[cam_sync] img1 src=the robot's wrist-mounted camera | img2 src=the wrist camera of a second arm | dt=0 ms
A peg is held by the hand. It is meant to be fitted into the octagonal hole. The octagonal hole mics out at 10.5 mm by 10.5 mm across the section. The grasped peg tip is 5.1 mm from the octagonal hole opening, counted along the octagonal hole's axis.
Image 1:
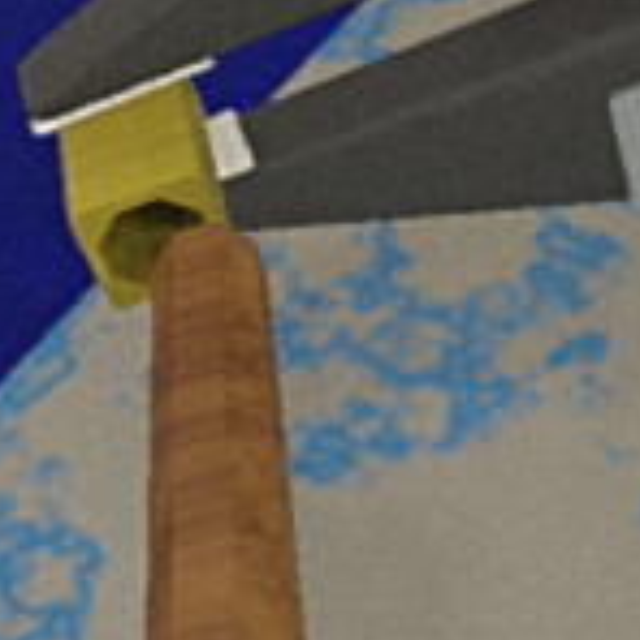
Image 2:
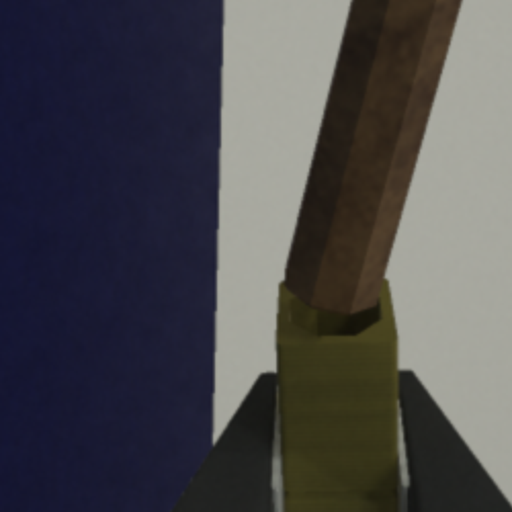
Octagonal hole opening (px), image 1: [156, 243]
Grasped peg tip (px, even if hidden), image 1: [209, 268]
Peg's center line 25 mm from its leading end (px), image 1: [216, 415]
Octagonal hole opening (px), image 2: [335, 309]
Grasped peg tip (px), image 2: [328, 291]
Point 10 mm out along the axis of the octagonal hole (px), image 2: [333, 230]
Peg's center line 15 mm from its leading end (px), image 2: [362, 164]
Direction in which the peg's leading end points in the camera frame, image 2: [-0.22, 0.94, 0.26]
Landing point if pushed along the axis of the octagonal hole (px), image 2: [329, 332]
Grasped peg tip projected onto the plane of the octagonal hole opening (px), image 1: [202, 234]
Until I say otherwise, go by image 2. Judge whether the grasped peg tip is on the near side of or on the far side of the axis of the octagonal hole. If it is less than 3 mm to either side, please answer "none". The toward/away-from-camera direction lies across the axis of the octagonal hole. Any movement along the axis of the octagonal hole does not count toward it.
Near side
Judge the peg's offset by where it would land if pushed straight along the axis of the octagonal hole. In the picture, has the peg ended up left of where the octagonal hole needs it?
Yes
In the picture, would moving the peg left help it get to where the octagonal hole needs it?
No
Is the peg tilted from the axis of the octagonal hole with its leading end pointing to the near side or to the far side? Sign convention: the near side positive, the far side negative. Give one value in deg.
+2
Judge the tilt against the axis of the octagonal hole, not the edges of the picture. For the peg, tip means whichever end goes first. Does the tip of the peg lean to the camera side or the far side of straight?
It leans to the camera side, by 2°.
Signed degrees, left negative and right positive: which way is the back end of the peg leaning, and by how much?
+15°
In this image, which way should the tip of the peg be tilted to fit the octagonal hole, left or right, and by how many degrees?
Right, 15 degrees
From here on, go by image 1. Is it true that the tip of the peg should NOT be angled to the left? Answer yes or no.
no
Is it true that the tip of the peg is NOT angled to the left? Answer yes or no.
yes
